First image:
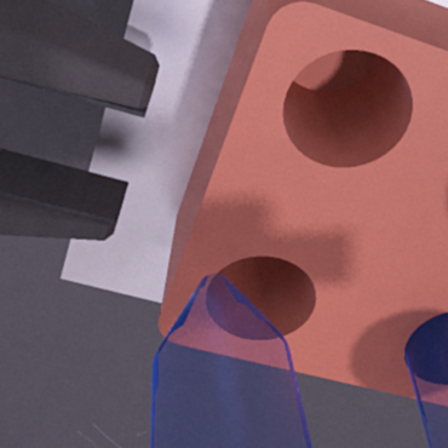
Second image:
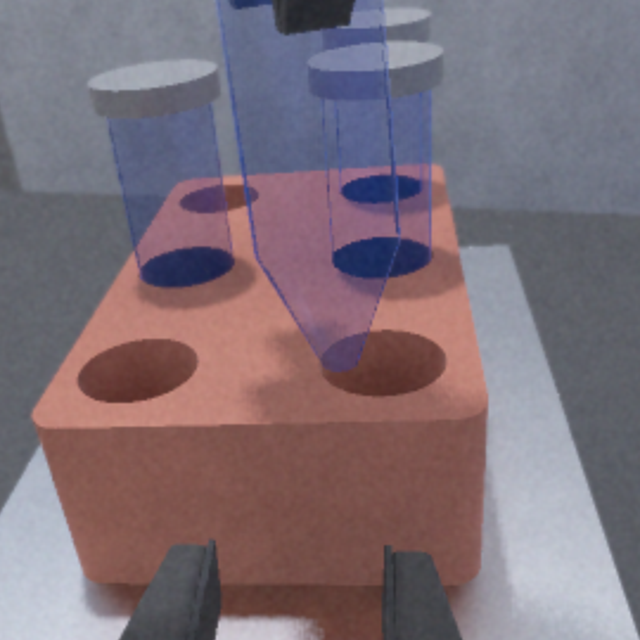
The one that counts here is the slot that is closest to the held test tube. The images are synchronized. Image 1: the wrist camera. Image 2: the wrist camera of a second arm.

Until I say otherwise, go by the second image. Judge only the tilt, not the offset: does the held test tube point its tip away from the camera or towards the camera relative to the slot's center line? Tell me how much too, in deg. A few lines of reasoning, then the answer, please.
If it were straight, the held test tube would be seen about 58° from end-on
It's seen about 65° from end-on
Its tail end leans 65 - 58 = 7° away from the camera, so its tip points towards the camera
Answer: towards, 7°
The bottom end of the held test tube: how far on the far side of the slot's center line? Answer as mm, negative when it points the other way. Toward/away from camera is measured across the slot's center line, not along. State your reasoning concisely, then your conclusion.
The second image: tip at (340,364), slot at (382,361)
The first image: tip at (214,284), slot at (261,300)
Let g be the gap along the axis, d the offset away from the second image's camera, and s the offset to the right in the second image
s ≈ -8.3 mm
In the second image it looks -0.3 mm out along the axis: 0.85 g + 0.52 d + 0.02 s = -0.3
In the first image it looks -10.2 mm across the axis (right is positive): 0.95 d - 0.31 s = -10.2
Solving: g = 8.1 mm, d = -13.4 mm
Answer: -13.4
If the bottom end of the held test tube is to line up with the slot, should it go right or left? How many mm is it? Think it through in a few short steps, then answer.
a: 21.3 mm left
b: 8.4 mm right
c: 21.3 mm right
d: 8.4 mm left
Tip at (340,364), slot at (382,361)
Gap along the axis ≈ 8.1 mm
Pushed straight in, it lands at (343,398)
Its miss has a component of 41.2 px left
Scale that way ≈ 4.93 px/mm
Offset = 41.2 / 4.93 = 8.4 mm
Answer: b
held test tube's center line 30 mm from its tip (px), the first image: (225,392)
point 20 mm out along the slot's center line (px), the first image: (262,363)
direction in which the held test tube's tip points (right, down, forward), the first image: [-0.16, -0.48, 0.86]
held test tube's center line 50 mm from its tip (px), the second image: (309,91)
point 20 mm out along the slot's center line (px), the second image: (378,274)
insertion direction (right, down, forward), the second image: [0.10, 0.84, 0.53]
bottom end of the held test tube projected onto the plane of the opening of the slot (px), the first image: (215,261)
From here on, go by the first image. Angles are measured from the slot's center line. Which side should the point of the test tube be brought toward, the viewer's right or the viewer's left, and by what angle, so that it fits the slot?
The viewer's right, 7°
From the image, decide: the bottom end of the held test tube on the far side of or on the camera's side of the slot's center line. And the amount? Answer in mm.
camera's side, 11.5 mm
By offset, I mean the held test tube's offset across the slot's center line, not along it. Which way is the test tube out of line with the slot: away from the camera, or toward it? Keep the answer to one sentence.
It is out of line toward the camera.
